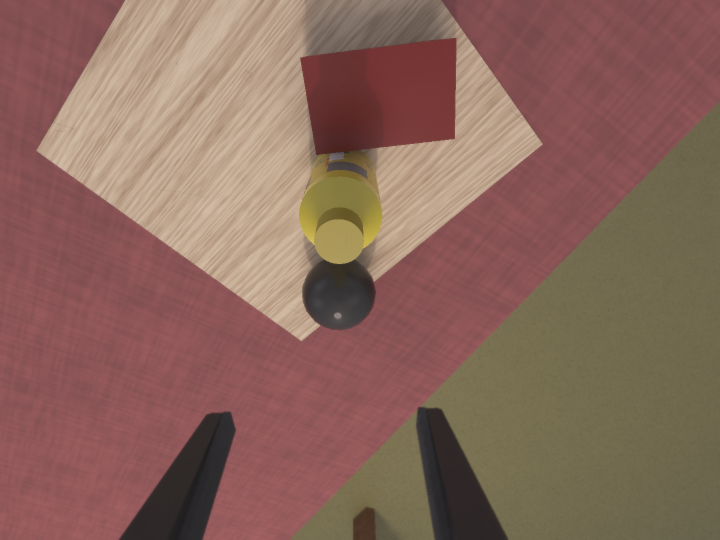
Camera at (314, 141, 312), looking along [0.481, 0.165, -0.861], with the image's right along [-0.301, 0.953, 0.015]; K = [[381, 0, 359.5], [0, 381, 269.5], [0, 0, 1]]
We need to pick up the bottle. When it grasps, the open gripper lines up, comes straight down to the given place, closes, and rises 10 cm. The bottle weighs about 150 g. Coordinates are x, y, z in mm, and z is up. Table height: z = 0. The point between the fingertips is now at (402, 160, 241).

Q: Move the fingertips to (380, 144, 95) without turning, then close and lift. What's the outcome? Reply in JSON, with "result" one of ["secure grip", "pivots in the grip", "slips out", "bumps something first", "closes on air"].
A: {"result": "closes on air"}
